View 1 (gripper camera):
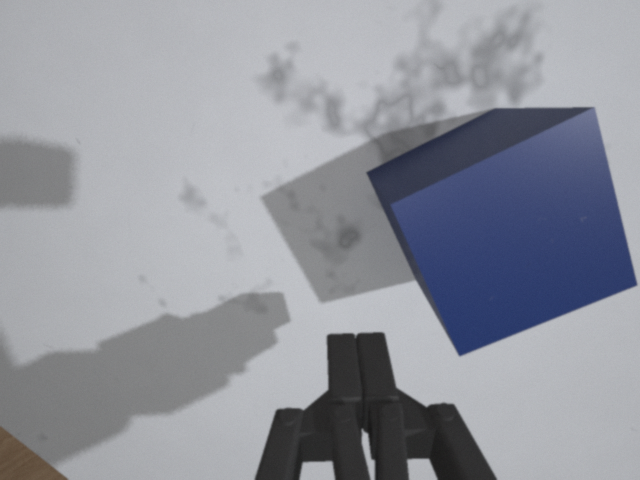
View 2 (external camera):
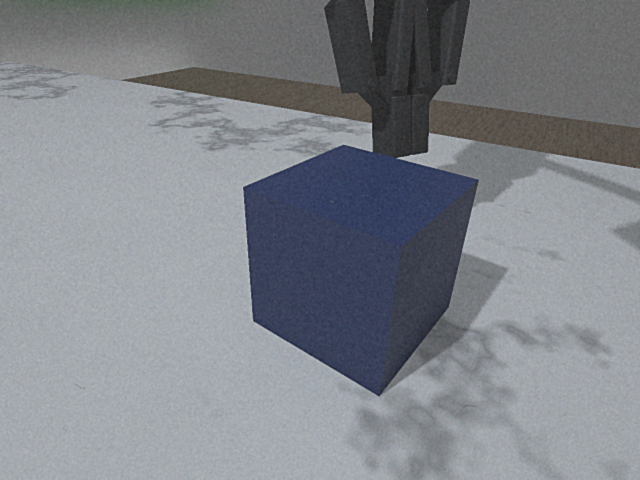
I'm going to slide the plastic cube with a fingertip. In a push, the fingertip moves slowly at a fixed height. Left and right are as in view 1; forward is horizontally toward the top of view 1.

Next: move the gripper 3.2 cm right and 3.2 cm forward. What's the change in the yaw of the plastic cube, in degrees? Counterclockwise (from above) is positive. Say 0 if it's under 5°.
0

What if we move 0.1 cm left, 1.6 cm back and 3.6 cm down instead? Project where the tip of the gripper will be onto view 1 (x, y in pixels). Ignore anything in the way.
[344, 331]
